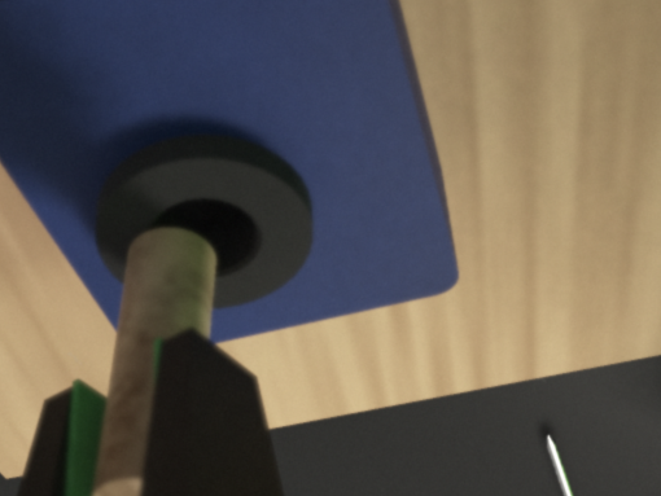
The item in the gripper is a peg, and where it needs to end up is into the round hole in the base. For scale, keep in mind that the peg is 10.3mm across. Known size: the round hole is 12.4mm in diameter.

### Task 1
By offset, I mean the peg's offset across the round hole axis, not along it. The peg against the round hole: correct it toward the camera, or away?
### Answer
toward the camera
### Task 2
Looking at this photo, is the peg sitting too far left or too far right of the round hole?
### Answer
It's sitting too far left.
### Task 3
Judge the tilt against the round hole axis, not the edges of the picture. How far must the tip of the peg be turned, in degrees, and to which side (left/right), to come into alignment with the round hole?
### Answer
3.7 degrees, left
